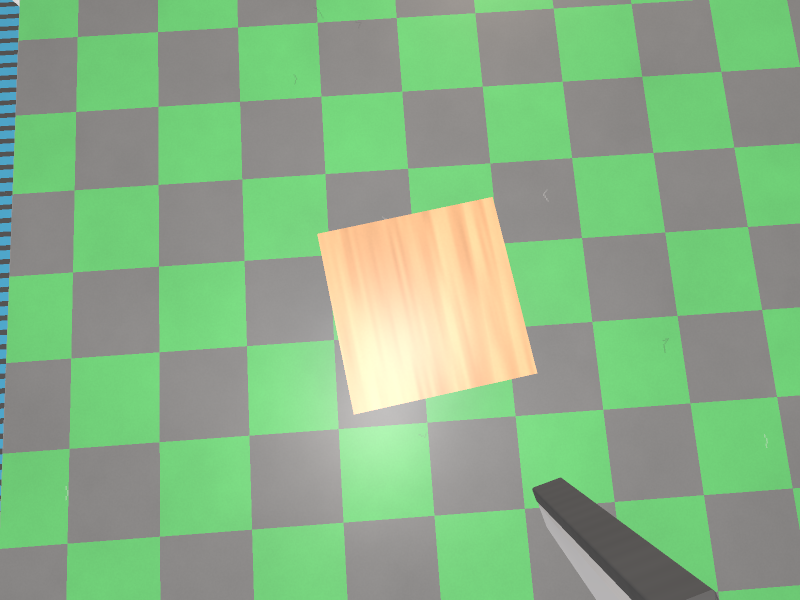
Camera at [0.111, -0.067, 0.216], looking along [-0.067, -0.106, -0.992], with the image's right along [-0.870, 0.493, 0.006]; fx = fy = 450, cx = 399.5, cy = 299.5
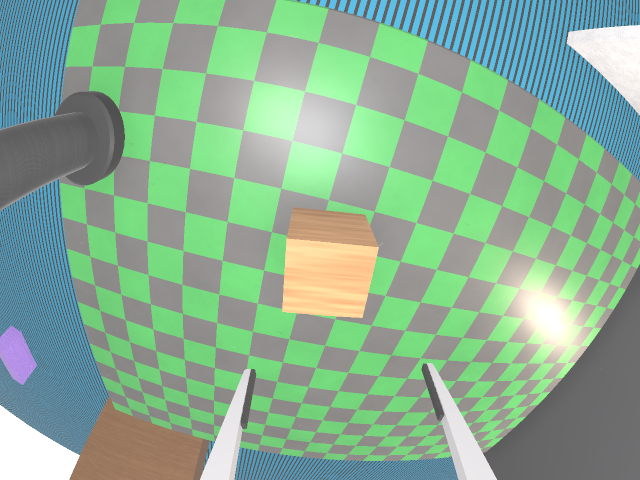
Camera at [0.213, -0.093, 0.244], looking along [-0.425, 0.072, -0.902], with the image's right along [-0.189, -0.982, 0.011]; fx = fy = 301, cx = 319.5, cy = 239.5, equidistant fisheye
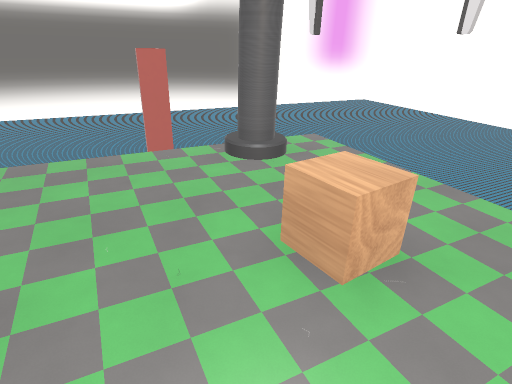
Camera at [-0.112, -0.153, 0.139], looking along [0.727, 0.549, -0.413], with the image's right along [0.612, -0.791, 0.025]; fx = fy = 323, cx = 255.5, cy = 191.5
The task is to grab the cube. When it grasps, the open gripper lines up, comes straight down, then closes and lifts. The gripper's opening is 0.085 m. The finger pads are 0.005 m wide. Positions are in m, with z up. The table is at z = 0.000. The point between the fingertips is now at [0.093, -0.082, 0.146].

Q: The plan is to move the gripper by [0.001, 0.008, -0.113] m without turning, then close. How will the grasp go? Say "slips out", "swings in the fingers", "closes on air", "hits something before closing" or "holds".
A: holds
